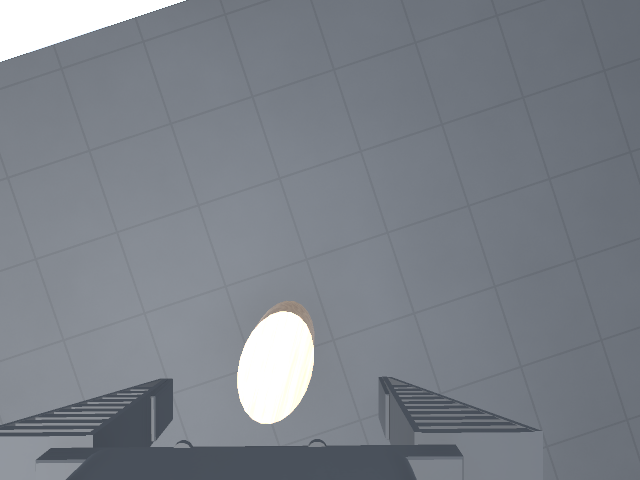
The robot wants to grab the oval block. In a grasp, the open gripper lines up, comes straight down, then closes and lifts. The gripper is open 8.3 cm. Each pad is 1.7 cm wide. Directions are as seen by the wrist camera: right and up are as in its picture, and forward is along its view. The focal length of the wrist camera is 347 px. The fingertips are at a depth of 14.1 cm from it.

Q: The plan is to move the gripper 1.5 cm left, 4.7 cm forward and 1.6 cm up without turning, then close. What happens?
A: It's held firmly, and lifts cleanly.
